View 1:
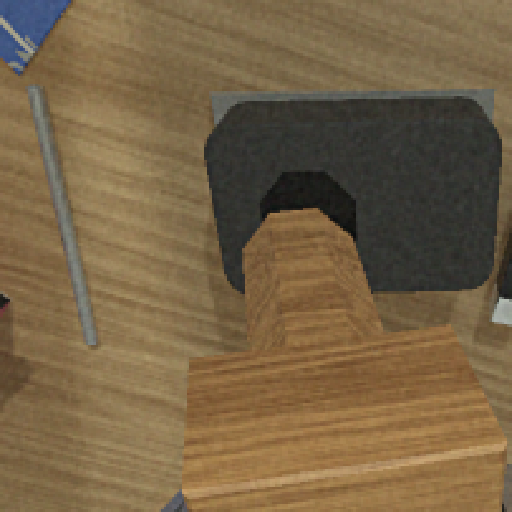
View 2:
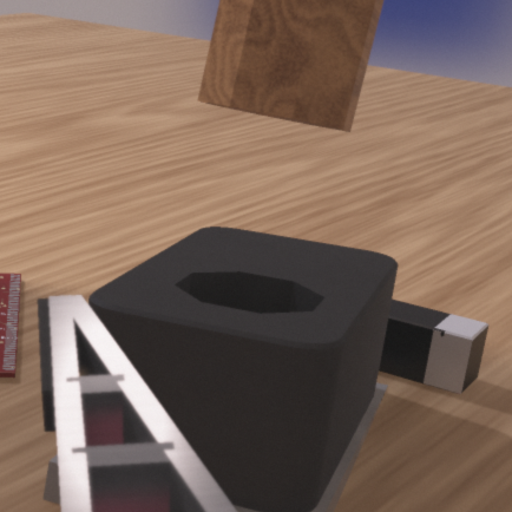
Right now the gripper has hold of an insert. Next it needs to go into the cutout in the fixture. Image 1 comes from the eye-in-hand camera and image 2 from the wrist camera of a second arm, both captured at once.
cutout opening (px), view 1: (309, 222)
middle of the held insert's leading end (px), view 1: (300, 265)
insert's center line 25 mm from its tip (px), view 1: (307, 300)
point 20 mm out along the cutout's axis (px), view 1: (305, 240)
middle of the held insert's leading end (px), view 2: (274, 116)
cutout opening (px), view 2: (249, 291)
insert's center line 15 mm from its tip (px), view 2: (289, 54)
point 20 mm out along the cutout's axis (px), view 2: (260, 214)
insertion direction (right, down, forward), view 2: [-0.08, 0.94, 0.33]
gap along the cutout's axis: 44.4 mm
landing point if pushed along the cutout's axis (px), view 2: (249, 291)
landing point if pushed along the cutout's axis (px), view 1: (308, 222)

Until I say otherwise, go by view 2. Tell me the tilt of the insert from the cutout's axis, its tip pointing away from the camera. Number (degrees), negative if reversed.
-7

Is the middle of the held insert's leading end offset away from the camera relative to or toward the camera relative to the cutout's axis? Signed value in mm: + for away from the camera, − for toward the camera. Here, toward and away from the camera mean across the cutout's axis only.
0.0

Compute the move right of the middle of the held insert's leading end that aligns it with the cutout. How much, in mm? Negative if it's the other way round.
0.0

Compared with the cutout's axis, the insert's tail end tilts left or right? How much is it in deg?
6 degrees right

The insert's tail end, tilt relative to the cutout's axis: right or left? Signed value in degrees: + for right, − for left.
6
